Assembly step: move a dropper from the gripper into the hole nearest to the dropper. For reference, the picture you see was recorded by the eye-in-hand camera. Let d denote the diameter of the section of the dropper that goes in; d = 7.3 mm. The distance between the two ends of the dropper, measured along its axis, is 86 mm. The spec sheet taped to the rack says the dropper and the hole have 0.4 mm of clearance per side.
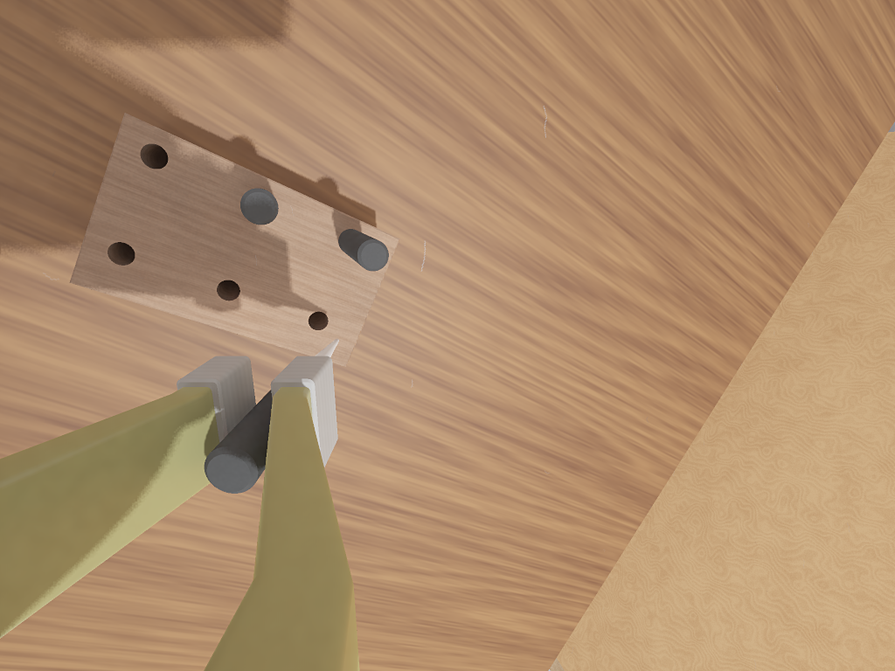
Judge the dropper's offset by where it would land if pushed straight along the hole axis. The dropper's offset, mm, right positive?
3.5 mm

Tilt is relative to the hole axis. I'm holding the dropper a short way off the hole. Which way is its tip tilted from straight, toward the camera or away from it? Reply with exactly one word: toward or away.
away

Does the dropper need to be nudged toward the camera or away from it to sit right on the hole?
Toward it

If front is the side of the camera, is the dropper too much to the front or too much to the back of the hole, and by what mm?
Too much to the back, 2.4 mm.

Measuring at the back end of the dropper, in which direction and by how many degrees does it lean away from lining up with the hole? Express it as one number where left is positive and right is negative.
+19°

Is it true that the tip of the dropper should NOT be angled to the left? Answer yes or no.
no
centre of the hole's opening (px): (318, 321)
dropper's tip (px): (336, 340)
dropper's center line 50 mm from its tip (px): (292, 395)
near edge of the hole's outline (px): (314, 312)
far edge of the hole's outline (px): (322, 329)
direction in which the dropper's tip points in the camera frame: [0.00, -0.27, 0.96]
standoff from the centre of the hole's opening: 24.7 mm
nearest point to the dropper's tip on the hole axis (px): (325, 338)
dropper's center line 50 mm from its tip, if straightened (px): (362, 395)
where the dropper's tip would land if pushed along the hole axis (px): (328, 322)
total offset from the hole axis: 4.2 mm
